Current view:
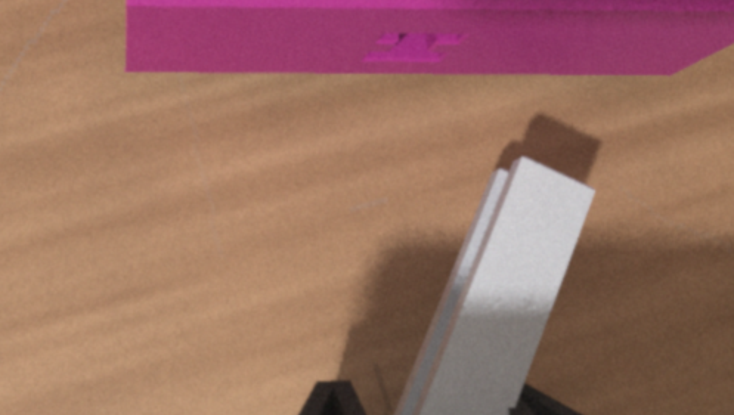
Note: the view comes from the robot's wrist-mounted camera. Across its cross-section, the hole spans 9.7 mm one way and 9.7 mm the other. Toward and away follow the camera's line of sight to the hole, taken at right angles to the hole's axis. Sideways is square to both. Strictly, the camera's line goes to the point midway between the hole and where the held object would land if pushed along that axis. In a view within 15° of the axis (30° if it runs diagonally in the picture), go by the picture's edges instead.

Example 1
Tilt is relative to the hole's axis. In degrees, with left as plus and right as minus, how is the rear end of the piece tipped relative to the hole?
+24.2°
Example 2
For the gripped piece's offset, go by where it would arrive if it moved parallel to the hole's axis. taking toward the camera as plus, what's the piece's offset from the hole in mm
-8.2 mm
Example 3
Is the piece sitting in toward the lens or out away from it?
out
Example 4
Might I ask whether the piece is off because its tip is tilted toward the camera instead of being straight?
No
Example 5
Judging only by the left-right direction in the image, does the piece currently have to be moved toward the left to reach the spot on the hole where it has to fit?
Yes
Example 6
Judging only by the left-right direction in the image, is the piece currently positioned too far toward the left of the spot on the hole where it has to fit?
No
